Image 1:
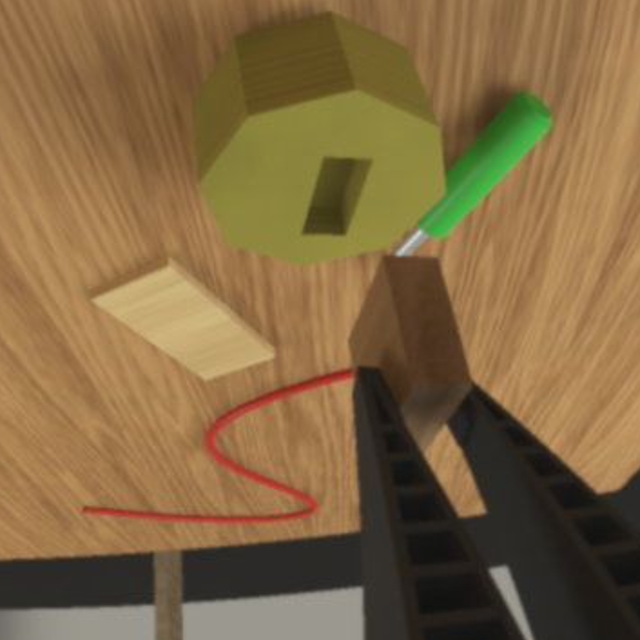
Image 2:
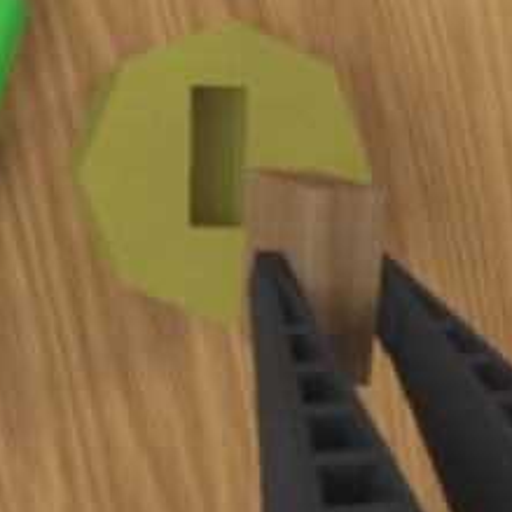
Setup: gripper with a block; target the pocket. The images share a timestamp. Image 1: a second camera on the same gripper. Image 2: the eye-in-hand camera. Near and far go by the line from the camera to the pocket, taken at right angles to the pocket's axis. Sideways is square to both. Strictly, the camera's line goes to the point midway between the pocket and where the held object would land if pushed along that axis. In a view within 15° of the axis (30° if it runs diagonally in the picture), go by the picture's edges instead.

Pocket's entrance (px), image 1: (335, 198)
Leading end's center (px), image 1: (390, 300)
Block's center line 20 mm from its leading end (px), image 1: (407, 381)
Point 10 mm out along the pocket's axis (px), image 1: (342, 228)
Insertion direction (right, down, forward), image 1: [0.00, -0.86, 0.51]
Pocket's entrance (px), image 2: (219, 156)
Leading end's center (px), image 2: (274, 253)
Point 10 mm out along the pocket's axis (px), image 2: (231, 157)
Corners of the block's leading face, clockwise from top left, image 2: (245, 168), (310, 169), (300, 335), (237, 337)
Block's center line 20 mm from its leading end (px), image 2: (317, 276)
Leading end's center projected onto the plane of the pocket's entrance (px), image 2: (211, 232)
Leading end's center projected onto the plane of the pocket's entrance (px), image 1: (354, 155)
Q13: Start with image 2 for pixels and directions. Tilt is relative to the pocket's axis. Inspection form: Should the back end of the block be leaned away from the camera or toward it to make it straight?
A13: The back end should be leaned 2° toward the camera.
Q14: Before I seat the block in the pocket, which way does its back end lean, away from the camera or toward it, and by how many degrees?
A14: Away from the camera, by 2 degrees.
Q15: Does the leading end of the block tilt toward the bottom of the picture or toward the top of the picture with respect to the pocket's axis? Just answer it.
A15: Up
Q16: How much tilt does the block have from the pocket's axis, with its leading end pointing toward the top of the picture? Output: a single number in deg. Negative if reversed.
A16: +4
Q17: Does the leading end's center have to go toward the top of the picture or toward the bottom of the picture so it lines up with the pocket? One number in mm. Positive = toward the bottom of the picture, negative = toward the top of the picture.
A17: -16.3
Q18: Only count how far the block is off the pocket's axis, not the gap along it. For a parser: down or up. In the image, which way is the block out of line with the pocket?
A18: down
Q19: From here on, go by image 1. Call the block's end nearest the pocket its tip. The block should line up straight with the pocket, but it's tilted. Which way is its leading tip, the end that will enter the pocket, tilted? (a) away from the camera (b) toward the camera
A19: a
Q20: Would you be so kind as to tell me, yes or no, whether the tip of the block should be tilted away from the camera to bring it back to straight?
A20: No
